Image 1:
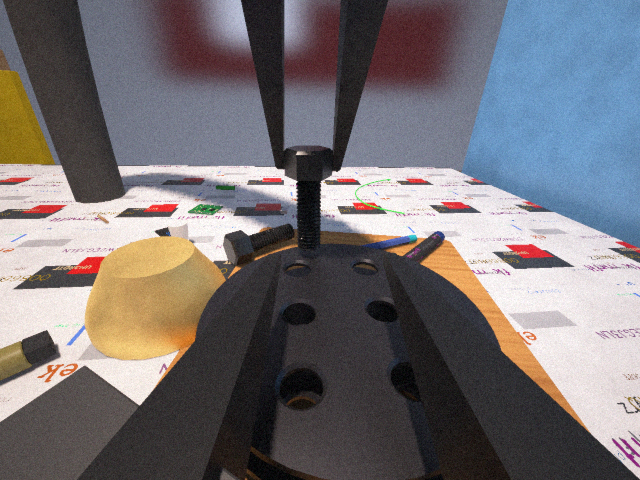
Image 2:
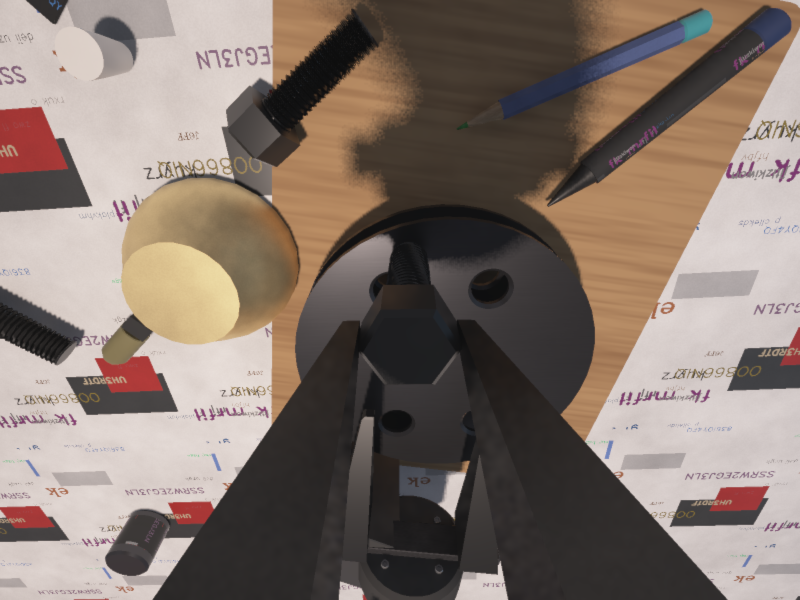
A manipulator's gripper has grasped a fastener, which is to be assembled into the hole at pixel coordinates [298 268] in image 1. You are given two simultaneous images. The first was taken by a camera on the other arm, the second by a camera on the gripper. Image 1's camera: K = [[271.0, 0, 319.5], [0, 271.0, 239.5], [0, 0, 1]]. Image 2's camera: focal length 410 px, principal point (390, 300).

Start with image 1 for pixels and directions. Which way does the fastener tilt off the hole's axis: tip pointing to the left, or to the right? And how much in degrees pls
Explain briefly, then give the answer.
Tip at (309, 246)
50 mm back along its center line: (308, 189)
If it were straight, that would be at (310, 189)
The difference has a component of 1.3 px to the left
At about 1.29 px/mm, that's 1.3 / 1.29 = 1.0 mm
Its rear end leans asin(1.0 / 50) = 1° that way, so its tip points to the right
Answer: right, 1°
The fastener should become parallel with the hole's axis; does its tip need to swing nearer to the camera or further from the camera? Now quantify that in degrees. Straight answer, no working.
0°
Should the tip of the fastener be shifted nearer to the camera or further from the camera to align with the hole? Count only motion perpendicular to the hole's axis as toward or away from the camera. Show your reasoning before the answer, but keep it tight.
Image 1: tip at (309, 246), hole at (298, 268)
Image 2: tip at (408, 259), hole at (391, 291)
Let g be the gap along the axis, d the offset away from image 1's camera, and s the offset to the right in image 1
s ≈ 8.8 mm
In image 1 it looks 18.7 mm out along the axis: 0.83 g + 0.55 d - 0.01 s = 18.7
In image 2 it looks -16.6 mm out along the axis: 0.46 g - 0.89 d - 0.02 s = -16.6
Solving: g = 7.8 mm, d = 22.5 mm
Answer: nearer
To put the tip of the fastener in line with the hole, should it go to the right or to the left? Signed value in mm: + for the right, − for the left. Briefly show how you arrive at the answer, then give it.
Tip at (309, 246), hole at (298, 268)
Gap along the axis ≈ 7.7 mm
Pushed straight in, it lands at (308, 253)
Its miss has a component of 10.6 px to the right
Scale that way ≈ 1.2 px/mm
Offset = 10.6 / 1.2 = 8.8 mm
Answer: -8.8
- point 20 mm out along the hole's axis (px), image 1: (298, 246)
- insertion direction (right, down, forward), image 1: [-0.03, 0.89, 0.46]
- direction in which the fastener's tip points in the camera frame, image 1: [-0.01, 0.89, 0.46]
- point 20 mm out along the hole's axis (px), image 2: (390, 309)
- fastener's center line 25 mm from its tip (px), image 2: (408, 280)
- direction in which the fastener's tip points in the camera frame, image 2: [0.04, -0.47, 0.88]
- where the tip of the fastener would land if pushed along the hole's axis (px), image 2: (408, 253)
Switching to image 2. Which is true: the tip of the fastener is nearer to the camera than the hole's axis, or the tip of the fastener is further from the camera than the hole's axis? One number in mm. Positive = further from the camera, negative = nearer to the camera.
-22.3
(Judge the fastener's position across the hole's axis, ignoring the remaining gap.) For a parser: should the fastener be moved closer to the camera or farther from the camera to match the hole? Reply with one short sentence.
It should be moved farther from the camera.
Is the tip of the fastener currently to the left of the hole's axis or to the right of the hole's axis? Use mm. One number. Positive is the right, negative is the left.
9.3
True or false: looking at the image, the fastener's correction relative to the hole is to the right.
False
